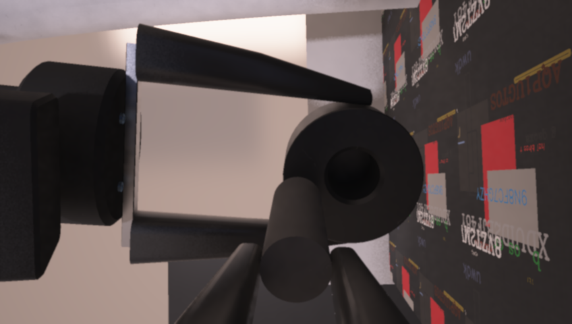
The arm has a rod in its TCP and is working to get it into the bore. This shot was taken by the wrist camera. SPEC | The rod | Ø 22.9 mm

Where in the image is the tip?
(297, 200)
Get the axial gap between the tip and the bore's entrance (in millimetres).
10.3 mm
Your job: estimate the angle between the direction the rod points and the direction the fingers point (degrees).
0 degrees
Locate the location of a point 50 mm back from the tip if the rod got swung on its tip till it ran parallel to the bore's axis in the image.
(296, 244)
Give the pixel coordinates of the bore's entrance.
(354, 176)
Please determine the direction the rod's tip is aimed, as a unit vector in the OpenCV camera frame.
[0.03, -0.23, 0.97]
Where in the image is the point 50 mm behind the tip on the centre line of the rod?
(296, 244)
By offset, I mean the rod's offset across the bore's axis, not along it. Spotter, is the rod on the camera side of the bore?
No
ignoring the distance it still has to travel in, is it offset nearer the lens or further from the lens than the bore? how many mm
further from the lens, 2.8 mm
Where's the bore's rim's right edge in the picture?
(380, 170)
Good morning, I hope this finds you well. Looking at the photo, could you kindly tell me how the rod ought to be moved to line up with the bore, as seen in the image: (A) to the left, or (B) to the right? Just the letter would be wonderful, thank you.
B
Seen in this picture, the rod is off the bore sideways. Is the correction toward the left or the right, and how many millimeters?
Toward the right, 29.5 mm
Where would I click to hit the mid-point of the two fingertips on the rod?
(295, 261)
